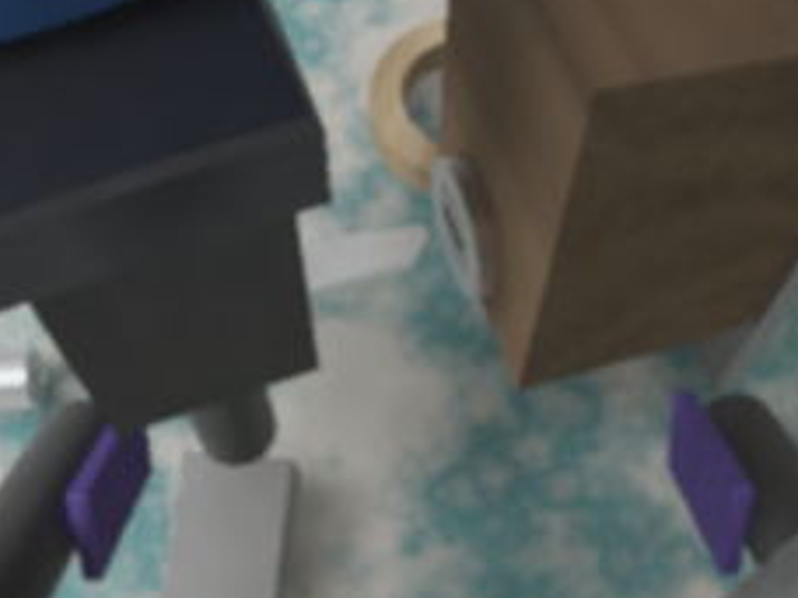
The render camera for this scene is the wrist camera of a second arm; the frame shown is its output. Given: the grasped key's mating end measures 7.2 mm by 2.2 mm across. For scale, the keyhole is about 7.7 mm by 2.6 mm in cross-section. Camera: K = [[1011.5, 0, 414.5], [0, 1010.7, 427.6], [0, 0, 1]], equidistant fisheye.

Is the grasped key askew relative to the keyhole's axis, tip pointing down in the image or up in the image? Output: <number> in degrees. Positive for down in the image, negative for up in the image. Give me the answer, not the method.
-3
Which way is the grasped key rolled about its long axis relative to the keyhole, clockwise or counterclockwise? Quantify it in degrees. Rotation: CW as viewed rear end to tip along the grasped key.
Unclear from this view: somewhere between 9 degrees clockwise and 24 degrees counterclockwise. I'd look again from closer, or from another side.
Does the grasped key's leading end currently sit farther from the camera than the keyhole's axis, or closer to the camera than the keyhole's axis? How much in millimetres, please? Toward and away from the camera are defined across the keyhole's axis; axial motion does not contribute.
Unclear from this view: probably between 2.0 mm closer and 8.0 mm farther. A closer look or another angle would help.
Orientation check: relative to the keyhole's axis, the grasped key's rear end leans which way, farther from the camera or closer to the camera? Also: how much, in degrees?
Closer, 2 degrees
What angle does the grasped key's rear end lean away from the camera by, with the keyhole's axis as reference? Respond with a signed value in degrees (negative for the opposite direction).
-2
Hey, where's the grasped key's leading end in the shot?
[425, 235]
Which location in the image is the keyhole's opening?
[453, 229]
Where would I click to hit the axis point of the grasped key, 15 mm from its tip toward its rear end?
[324, 266]
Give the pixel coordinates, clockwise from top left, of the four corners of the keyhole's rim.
[445, 202], [463, 246], [462, 256], [444, 212]
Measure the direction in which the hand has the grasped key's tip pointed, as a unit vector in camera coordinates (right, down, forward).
[0.94, -0.32, 0.15]
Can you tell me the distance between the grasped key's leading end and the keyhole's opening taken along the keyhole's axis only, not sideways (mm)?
3.9 mm
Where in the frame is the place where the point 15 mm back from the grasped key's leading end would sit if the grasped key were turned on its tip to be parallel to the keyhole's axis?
[322, 261]
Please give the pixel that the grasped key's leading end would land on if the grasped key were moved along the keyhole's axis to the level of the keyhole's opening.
[452, 228]
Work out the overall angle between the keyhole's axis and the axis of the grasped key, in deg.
3 degrees
